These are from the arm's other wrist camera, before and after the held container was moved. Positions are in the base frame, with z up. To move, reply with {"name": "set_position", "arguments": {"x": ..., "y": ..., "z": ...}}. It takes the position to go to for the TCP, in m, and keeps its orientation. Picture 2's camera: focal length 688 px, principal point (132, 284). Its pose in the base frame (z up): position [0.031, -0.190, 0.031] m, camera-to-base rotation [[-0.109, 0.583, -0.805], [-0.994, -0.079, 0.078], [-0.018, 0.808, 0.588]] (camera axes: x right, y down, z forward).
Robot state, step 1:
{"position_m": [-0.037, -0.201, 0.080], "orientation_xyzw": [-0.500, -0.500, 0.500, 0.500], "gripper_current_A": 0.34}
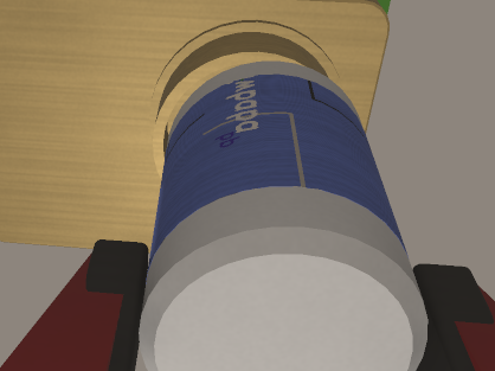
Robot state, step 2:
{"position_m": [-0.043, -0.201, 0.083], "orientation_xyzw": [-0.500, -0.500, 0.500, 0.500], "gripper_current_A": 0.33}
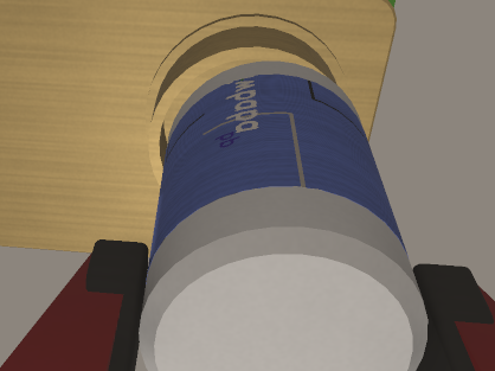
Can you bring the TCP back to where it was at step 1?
{"name": "set_position", "arguments": {"x": -0.037, "y": -0.201, "z": 0.080}}

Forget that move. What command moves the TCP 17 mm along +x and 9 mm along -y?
{"name": "set_position", "arguments": {"x": -0.026, "y": -0.210, "z": 0.083}}

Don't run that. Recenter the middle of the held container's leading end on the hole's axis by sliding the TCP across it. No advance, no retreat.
{"name": "set_position", "arguments": {"x": -0.043, "y": -0.200, "z": 0.093}}

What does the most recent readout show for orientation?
[-0.500, -0.500, 0.500, 0.500]
